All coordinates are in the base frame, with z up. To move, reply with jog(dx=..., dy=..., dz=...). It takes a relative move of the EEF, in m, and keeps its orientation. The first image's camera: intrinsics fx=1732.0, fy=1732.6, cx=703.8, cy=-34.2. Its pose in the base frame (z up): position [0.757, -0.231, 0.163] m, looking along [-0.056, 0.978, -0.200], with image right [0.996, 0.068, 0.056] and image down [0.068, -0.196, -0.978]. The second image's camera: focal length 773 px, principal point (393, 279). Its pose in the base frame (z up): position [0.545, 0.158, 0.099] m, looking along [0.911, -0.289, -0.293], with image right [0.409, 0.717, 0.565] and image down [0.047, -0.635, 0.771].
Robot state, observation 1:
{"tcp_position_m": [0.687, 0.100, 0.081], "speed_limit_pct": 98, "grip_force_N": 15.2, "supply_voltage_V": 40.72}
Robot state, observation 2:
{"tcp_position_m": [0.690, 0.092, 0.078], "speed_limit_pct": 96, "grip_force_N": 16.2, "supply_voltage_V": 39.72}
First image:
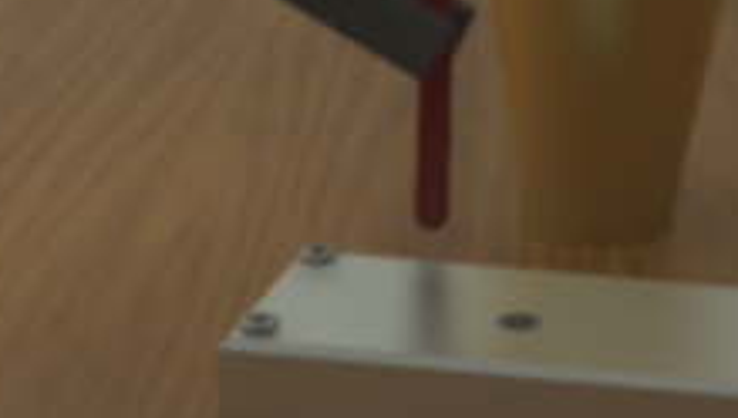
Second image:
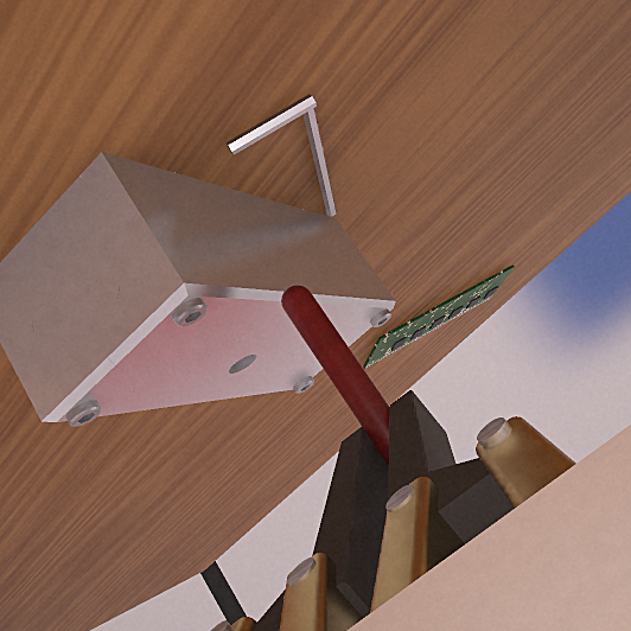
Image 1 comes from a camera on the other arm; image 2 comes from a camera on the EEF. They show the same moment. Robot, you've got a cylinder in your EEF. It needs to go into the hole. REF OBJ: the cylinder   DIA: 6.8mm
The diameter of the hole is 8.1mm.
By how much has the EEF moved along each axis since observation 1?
[0.003, -0.008, -0.003]
